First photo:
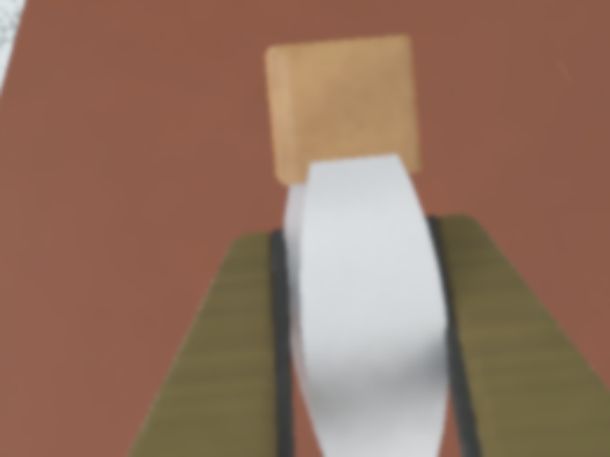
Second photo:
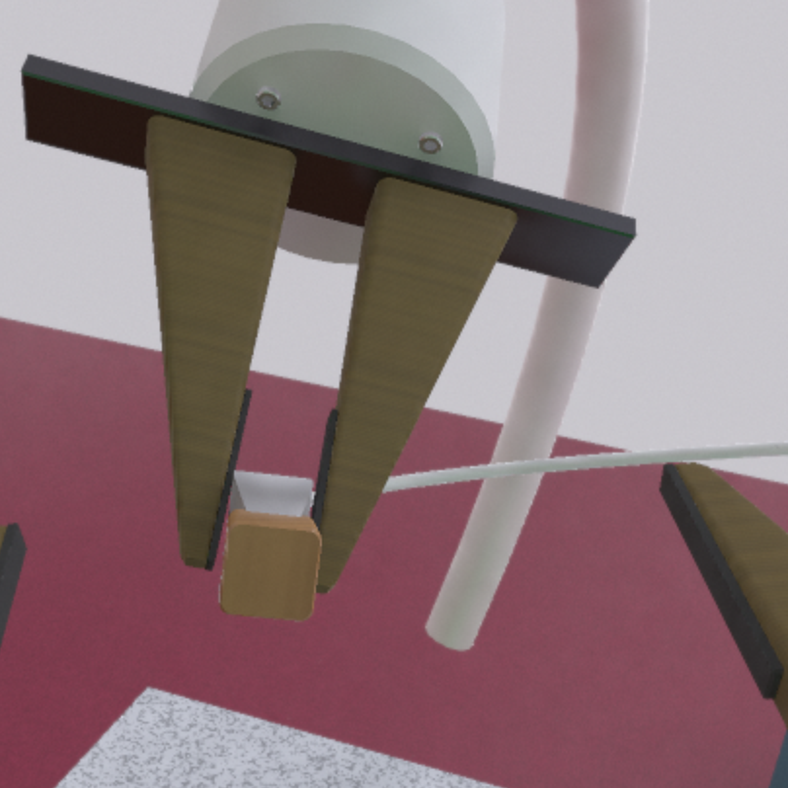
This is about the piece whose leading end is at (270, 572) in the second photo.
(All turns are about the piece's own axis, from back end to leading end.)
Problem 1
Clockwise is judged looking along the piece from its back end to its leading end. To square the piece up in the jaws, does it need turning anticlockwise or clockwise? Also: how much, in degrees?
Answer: 6° anticlockwise
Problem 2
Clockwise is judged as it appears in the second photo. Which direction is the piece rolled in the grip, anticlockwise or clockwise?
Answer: anticlockwise
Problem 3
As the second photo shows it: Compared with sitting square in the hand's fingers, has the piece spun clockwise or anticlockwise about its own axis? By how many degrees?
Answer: 6° anticlockwise
